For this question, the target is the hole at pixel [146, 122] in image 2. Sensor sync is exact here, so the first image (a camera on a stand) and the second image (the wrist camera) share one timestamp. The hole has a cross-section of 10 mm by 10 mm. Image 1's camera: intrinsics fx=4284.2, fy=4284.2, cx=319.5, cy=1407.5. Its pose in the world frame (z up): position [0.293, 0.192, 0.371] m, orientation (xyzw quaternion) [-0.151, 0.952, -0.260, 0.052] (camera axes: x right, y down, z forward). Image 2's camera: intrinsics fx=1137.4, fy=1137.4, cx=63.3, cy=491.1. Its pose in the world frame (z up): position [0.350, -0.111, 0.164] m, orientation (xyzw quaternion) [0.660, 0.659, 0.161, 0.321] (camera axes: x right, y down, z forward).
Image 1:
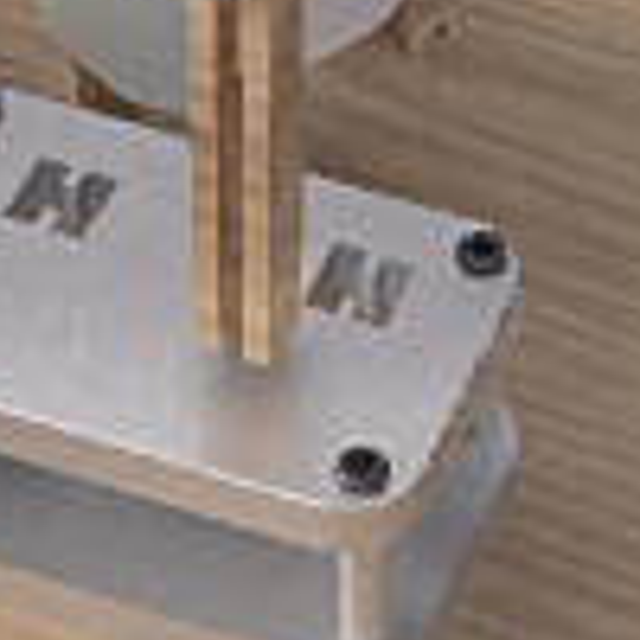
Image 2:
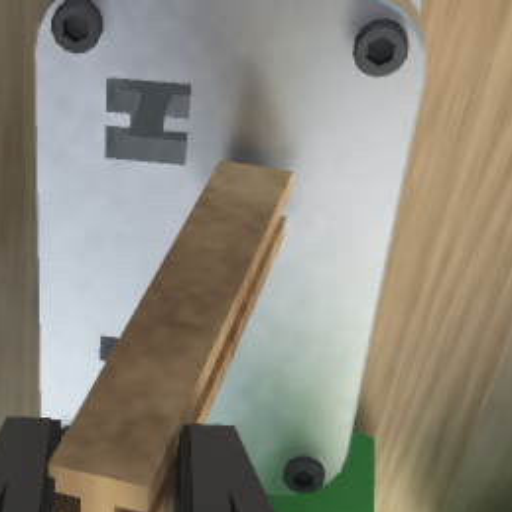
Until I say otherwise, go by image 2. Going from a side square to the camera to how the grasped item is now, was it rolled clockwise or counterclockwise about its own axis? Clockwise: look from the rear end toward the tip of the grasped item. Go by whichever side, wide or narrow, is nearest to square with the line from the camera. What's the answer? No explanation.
Counterclockwise
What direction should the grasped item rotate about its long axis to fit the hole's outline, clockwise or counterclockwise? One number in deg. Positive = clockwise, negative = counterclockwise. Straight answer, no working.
0.0
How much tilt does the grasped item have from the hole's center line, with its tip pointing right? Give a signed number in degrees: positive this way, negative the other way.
7.2
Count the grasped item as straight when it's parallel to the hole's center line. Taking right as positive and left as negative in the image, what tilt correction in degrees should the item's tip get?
-7.2°
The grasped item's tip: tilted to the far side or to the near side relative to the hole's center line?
Near side
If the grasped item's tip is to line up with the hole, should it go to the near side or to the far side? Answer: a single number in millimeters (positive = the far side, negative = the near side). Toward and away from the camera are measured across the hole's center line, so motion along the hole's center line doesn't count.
-4.5
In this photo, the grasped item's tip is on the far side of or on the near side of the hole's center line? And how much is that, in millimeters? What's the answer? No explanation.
Far side, 4.5 mm
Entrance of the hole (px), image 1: [360, 285]
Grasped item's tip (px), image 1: [248, 333]
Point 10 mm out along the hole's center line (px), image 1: [358, 216]
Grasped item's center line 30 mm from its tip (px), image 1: [246, 91]
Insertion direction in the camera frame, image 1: [0.02, 0.51, 0.86]
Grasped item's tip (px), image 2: [252, 199]
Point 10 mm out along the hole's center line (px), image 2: [132, 157]
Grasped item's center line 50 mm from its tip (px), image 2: [127, 453]
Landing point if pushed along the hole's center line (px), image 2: [254, 189]
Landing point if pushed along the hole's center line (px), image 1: [249, 352]
